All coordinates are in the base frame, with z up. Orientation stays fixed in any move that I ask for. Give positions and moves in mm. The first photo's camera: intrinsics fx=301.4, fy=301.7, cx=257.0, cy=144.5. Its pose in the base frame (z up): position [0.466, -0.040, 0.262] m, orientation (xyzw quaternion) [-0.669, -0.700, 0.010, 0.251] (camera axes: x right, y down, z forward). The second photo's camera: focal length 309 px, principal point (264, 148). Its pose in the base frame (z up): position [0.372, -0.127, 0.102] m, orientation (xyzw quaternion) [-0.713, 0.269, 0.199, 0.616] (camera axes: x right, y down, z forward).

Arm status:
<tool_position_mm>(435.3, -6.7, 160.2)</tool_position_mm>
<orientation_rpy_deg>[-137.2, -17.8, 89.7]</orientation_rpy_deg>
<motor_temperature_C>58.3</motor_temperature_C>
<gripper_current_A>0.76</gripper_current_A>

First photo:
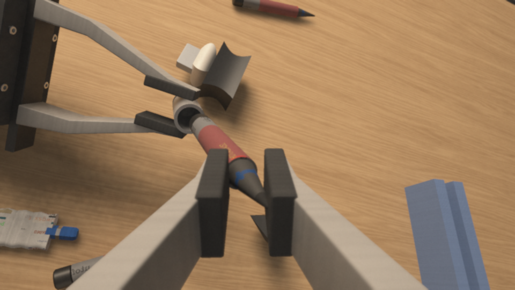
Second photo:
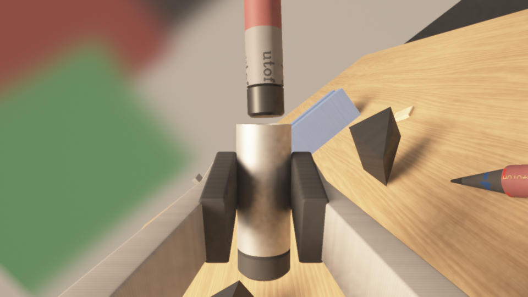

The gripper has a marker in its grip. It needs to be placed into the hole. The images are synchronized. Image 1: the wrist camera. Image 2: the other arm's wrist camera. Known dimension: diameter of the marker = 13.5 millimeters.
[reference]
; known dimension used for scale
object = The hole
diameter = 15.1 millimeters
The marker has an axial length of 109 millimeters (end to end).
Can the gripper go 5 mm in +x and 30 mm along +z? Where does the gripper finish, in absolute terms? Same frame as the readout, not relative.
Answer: (440.3, -6.7, 190.2)
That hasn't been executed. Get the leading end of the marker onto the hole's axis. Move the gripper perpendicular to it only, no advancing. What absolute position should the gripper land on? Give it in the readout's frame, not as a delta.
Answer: (434.0, -12.8, 161.2)
